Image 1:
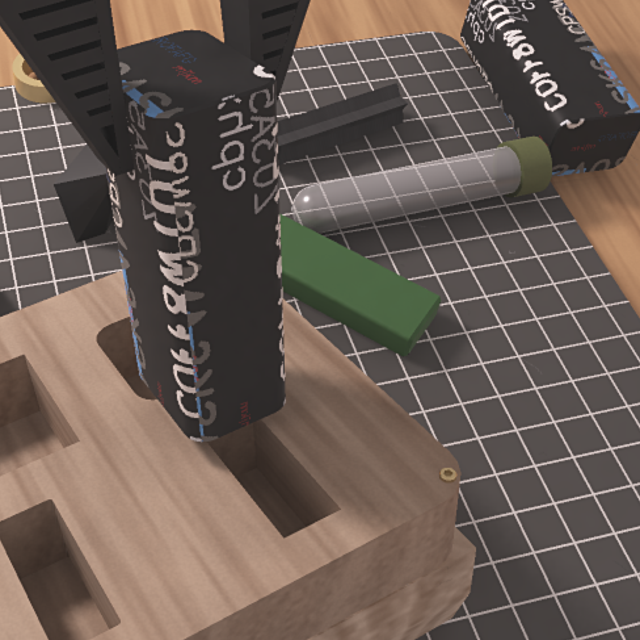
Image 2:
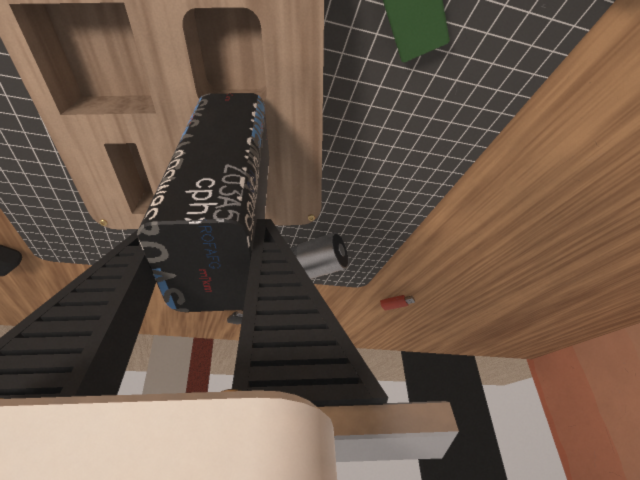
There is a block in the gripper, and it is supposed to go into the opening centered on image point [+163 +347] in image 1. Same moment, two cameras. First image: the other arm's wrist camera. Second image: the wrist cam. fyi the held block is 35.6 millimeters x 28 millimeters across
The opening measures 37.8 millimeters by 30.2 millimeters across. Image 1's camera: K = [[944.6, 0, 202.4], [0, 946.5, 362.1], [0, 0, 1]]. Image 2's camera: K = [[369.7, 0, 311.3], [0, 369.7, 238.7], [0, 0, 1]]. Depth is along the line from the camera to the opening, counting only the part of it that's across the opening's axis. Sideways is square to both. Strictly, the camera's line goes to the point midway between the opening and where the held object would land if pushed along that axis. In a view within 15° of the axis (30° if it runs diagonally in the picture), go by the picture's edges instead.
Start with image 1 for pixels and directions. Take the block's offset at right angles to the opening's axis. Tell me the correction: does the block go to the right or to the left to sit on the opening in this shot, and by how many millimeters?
To the left, 11.0 millimeters
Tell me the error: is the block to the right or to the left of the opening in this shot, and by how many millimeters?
To the right, 11.0 millimeters
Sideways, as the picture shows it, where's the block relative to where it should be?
Too far right
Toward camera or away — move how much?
25.9 mm away from the camera.
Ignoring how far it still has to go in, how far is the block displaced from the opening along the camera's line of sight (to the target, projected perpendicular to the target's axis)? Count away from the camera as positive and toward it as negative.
-25.9 mm
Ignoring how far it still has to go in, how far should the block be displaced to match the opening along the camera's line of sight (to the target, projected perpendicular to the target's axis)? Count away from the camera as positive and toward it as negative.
+25.9 mm
